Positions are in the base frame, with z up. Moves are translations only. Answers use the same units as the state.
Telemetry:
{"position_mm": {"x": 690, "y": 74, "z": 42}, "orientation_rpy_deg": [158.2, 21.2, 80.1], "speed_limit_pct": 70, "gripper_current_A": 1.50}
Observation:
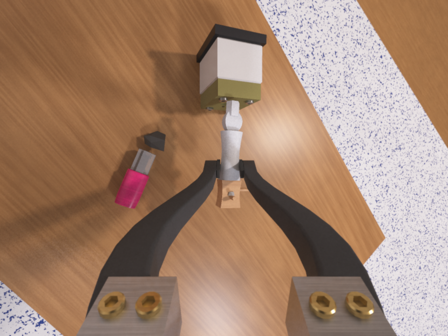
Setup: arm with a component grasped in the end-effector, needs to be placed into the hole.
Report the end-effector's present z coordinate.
42 mm

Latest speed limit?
70%
